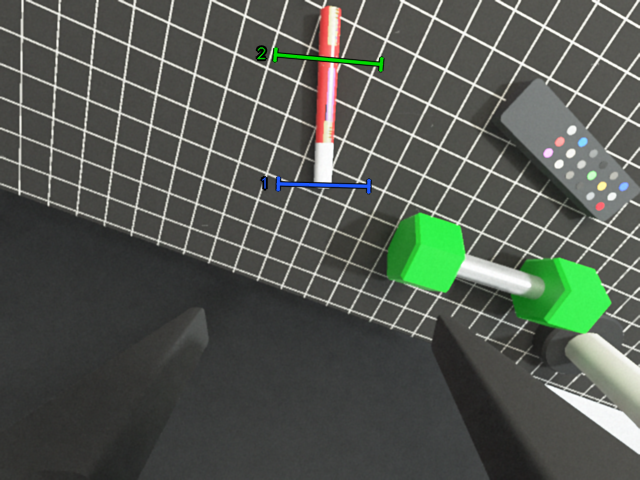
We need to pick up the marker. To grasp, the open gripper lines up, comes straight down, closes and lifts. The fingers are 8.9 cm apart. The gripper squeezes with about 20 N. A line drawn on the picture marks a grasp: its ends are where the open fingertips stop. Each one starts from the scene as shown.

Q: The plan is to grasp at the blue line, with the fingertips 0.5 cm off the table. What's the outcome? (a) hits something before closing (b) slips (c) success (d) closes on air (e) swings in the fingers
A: c

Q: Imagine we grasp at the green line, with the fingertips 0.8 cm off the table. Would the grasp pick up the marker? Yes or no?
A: Yes
